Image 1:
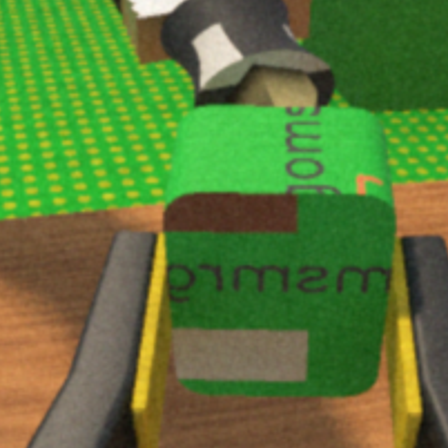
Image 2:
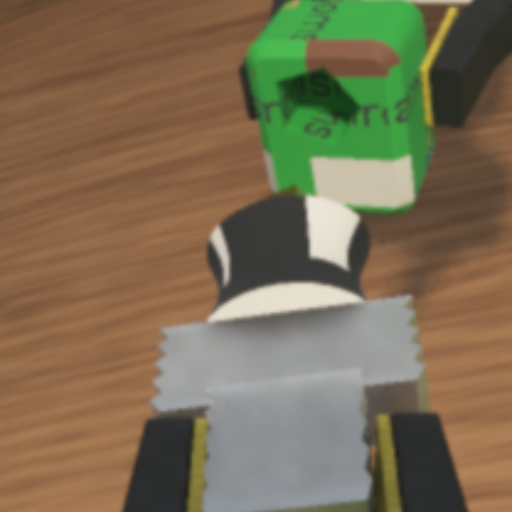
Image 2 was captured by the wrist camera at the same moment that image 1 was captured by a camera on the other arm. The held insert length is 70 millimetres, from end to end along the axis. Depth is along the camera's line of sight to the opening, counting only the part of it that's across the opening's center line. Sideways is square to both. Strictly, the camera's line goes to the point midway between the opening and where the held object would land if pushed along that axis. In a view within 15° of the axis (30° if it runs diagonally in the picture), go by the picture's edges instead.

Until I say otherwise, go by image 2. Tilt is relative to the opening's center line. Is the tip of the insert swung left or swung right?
It's swung left.

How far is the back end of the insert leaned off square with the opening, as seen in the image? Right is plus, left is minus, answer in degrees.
14°

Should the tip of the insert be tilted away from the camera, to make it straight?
No

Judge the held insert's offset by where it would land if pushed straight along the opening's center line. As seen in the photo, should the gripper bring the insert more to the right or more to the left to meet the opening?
It should bring it more to the left.

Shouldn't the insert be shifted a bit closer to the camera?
Yes
